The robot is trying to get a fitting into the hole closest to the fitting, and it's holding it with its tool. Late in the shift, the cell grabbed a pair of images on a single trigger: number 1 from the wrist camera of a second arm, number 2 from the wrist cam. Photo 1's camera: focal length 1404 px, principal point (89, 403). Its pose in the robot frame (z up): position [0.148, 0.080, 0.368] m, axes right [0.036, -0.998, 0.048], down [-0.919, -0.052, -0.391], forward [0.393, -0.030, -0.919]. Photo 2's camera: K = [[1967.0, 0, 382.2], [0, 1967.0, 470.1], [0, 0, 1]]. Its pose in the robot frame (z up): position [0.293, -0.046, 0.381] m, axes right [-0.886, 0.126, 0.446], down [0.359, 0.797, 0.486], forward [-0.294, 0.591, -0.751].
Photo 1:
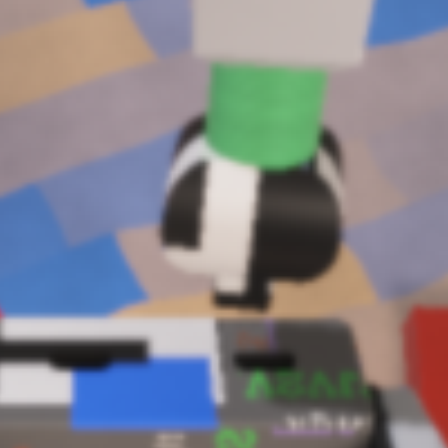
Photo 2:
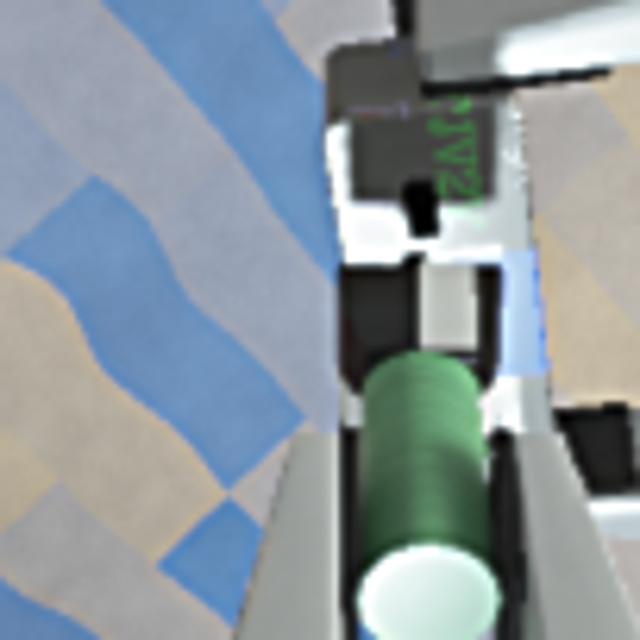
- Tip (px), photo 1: (241, 303)
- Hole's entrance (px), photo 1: (264, 361)
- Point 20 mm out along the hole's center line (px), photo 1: (279, 220)
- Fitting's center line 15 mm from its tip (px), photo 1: (254, 193)
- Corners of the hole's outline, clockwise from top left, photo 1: (232, 351), (294, 351), (297, 371), (234, 371)
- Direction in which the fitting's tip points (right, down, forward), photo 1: [-0.03, 0.76, 0.65]
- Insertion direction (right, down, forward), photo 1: [0.00, 0.76, 0.65]
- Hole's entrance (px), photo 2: (421, 210)
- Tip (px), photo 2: (415, 278)
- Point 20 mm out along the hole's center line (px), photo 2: (427, 322)
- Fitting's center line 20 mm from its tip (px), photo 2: (420, 394)
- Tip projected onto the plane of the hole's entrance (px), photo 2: (413, 237)
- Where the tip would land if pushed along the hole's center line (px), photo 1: (236, 354)
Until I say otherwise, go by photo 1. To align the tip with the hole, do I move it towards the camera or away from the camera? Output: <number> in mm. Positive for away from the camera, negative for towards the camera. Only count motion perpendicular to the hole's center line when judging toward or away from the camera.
-0.8
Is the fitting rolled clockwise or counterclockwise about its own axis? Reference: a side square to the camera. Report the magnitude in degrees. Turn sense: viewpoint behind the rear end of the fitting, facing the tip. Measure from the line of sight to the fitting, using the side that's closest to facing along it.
Hard to tell from this view: probably between 17° clockwise and 12° counterclockwise. I'd look again from closer, or from another side.
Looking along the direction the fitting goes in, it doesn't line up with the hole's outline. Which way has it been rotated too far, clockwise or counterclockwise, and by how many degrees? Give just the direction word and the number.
clockwise 8
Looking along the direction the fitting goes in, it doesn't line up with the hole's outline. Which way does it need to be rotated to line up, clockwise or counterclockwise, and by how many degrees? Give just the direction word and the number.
counterclockwise 8
